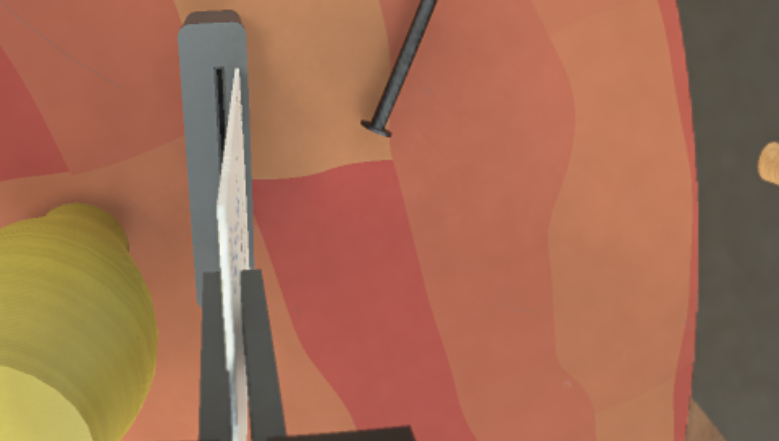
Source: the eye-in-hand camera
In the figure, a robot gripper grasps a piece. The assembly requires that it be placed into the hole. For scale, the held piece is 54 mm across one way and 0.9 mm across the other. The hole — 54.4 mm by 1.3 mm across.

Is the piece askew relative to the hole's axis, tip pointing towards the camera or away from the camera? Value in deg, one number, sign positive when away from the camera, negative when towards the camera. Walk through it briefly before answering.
If it were straight, the piece would be seen about 20° from end-on
It's seen about 19° from end-on
Its tail end leans 20 - 19 = 1° towards the camera, so its tip points away from the camera
Answer: 1

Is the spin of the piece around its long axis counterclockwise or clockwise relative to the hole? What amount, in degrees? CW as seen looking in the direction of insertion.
Counterclockwise, 1°

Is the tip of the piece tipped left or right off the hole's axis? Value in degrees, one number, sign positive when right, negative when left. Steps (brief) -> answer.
Tip at (243, 178)
50 mm back along its center line: (239, 274)
If it were straight, that would be at (253, 275)
The difference has a component of 13.6 px left
At about 5.82 px/mm, that's 13.6 / 5.82 = 2.3 mm
Its tail end leans asin(2.3 / 50) = 3° that way, so its tip points right
Answer: 3

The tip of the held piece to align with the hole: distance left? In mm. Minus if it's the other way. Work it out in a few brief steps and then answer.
Tip at (243, 178), hole at (225, 179)
Gap along the axis ≈ 1.2 mm
Pushed straight in, it lands at (243, 176)
Its miss has a component of 18.1 px right
Scale that way ≈ 4.09 px/mm
Offset = 18.1 / 4.09 = 4.4 mm
Answer: 4.4
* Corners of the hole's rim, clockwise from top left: (216, 74), (222, 73), (231, 273), (227, 273)
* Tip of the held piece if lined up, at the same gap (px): (225, 180)
